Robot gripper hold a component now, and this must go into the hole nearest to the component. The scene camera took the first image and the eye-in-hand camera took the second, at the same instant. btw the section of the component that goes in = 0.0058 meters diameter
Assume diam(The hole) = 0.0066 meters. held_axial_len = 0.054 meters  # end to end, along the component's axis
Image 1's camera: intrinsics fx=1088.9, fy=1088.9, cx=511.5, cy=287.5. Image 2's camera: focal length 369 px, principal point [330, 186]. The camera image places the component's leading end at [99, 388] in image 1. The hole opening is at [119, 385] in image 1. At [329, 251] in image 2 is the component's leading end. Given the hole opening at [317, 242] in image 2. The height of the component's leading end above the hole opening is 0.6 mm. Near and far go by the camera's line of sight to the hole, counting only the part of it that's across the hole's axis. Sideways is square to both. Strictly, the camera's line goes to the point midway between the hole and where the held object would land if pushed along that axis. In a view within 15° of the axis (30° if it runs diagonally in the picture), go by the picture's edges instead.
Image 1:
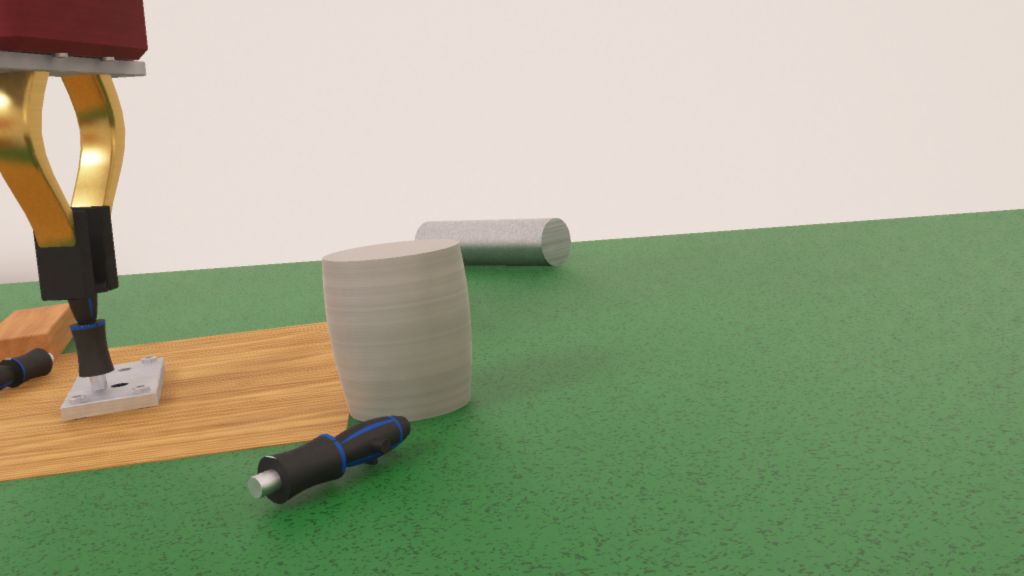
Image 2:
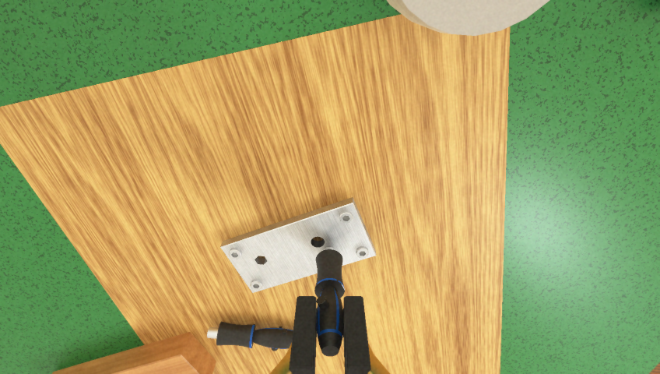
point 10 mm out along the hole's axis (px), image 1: [115, 359]
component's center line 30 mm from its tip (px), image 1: [84, 310]
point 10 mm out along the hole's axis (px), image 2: [317, 256]
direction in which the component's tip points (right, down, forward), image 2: [-0.01, -0.52, 0.86]
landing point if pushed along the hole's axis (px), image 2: [329, 250]
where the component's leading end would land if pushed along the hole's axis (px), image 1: [100, 389]
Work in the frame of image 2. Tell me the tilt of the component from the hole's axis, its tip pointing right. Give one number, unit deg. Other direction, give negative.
-1
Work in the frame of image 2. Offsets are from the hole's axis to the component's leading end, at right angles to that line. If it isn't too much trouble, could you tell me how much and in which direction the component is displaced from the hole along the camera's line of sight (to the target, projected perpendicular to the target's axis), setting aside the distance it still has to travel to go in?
5 mm away from the camera
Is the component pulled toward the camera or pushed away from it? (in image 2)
pushed
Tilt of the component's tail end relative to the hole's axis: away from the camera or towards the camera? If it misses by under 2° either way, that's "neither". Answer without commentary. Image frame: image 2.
neither
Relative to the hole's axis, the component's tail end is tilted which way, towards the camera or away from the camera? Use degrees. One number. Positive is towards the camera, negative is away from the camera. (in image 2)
-1
